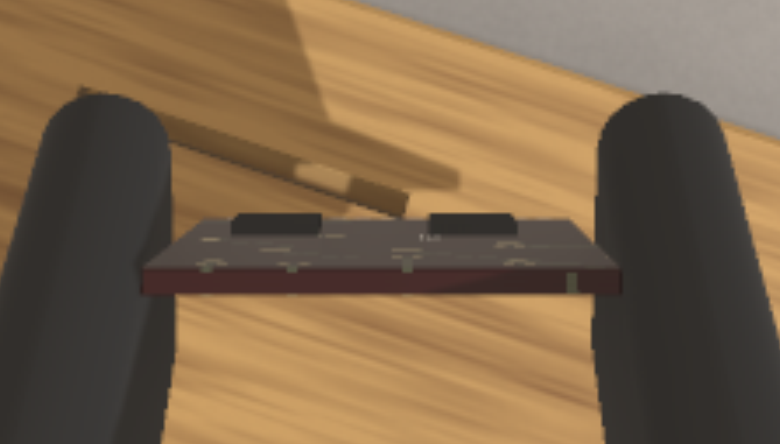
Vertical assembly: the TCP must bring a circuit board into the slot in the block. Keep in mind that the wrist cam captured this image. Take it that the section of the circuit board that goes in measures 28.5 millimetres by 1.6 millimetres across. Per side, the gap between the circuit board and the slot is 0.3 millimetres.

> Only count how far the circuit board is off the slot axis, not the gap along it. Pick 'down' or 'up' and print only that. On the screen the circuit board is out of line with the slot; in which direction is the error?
down
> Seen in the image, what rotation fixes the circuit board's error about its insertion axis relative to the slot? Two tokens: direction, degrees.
clockwise 17.9
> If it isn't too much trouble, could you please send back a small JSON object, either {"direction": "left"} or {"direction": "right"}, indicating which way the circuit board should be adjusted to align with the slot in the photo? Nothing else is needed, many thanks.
{"direction": "left"}
